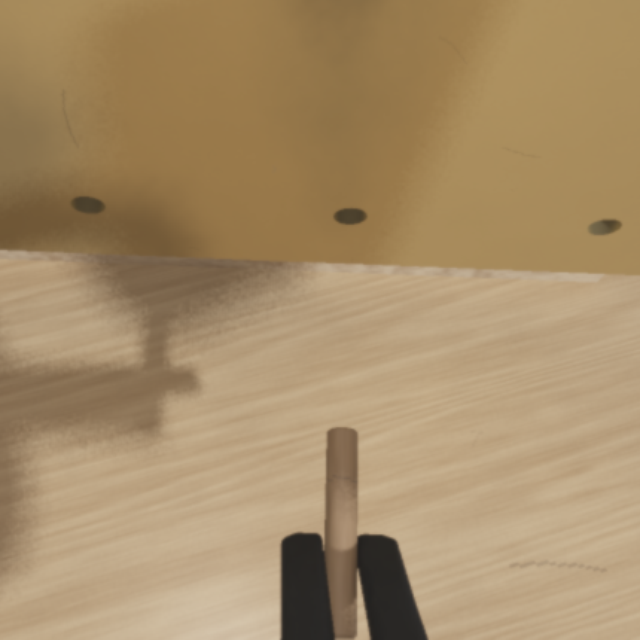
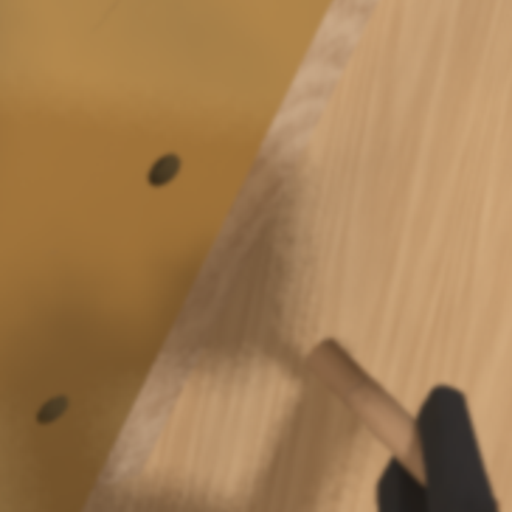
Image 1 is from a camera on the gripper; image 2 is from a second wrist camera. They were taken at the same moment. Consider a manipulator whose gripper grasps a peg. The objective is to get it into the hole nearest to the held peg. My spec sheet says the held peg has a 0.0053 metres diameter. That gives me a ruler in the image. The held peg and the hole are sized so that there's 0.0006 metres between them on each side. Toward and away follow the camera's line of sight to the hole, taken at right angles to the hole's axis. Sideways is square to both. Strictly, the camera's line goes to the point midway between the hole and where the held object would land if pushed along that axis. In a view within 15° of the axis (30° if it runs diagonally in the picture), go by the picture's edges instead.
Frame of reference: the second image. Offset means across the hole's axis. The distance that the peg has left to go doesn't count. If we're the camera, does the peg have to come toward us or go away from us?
away from us
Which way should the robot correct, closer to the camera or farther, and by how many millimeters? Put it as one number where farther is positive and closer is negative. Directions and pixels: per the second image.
+1.5 mm
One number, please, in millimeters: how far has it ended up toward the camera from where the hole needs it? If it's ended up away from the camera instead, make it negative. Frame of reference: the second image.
+1.5 mm
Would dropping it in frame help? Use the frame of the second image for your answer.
No
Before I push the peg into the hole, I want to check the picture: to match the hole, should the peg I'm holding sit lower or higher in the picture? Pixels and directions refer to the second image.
higher
